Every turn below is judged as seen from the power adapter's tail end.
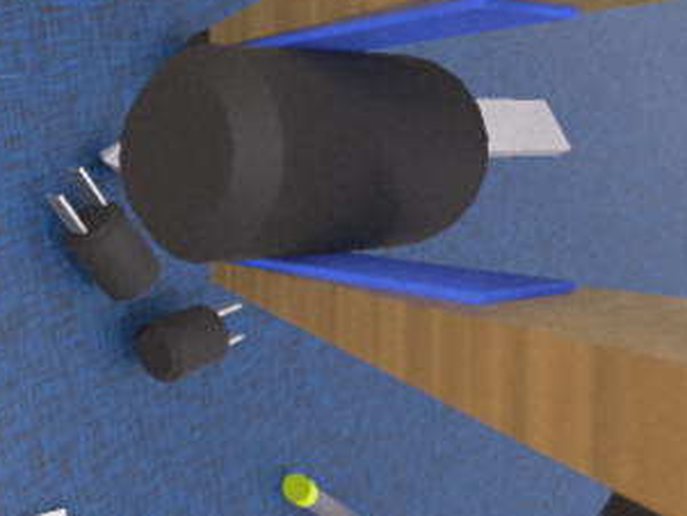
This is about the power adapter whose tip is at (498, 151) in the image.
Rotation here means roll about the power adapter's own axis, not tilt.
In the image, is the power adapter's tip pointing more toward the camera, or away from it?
away

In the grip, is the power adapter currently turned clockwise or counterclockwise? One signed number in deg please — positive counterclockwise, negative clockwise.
24

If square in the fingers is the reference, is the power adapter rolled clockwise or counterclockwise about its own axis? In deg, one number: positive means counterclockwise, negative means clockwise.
24
